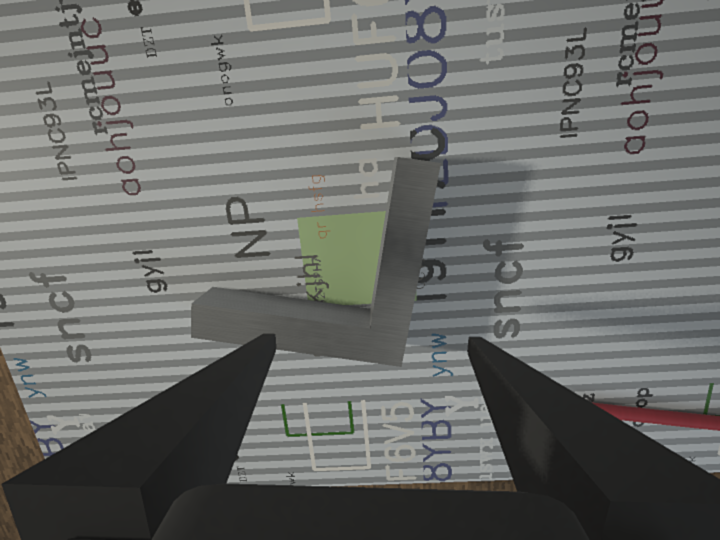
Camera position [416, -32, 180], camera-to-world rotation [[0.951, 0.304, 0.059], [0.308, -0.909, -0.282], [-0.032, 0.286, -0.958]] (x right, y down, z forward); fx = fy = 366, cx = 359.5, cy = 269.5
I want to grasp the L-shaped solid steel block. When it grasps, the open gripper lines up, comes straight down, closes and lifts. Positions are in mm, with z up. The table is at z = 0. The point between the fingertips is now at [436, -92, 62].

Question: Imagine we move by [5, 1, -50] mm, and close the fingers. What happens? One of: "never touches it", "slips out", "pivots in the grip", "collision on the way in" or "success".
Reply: success

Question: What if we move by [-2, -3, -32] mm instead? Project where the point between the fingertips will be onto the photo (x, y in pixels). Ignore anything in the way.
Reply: [365, 312]

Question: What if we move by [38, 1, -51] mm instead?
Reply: [444, 315]
